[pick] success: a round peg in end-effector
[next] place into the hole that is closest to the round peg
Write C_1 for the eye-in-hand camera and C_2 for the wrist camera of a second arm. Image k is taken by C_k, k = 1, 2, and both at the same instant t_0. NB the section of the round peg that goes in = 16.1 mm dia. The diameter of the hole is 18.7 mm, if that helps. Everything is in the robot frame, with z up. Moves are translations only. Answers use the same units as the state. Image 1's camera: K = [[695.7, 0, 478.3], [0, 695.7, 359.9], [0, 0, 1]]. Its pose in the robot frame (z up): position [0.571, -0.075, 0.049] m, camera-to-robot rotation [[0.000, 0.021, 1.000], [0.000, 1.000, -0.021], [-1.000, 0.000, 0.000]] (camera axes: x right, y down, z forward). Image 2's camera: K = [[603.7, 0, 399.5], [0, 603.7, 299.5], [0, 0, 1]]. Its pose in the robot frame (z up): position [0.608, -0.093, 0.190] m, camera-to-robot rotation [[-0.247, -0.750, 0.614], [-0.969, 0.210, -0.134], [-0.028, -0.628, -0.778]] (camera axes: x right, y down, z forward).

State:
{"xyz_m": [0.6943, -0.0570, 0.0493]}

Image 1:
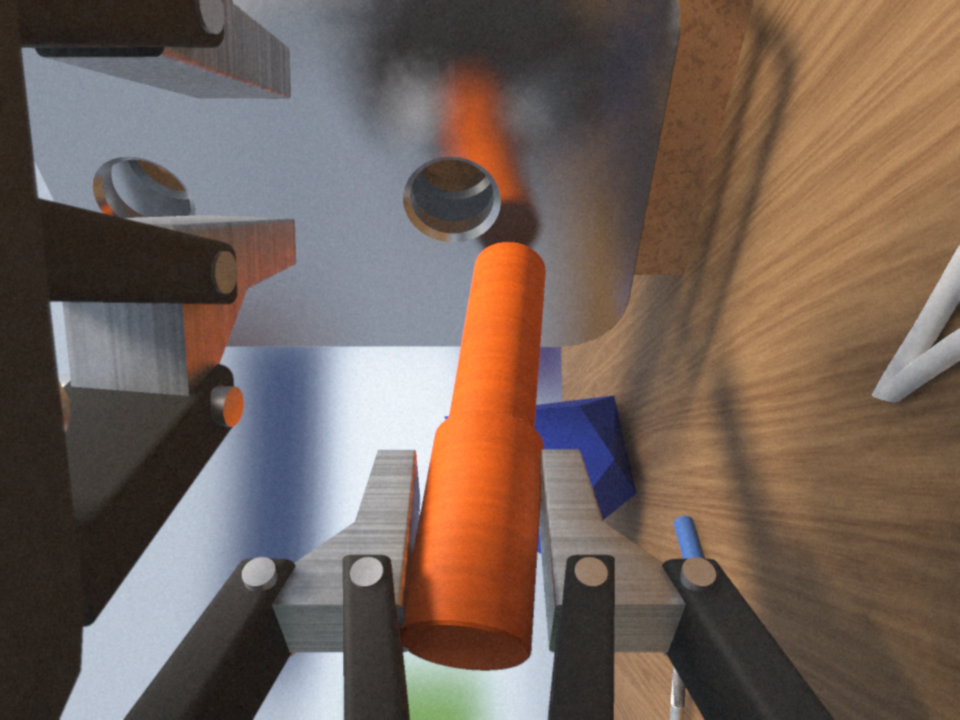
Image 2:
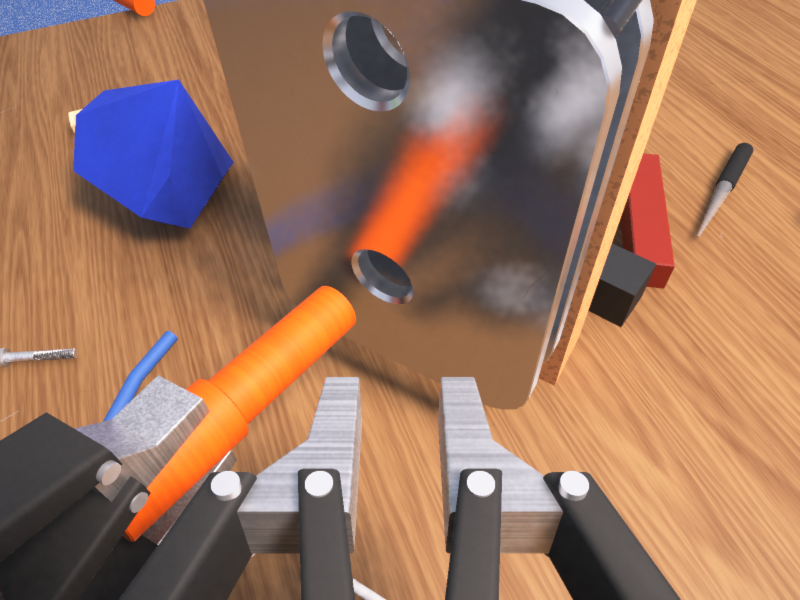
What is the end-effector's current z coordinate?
0.0493 m
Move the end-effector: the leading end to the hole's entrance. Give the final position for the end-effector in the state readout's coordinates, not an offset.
[0.6912, -0.0718, 0.0623]
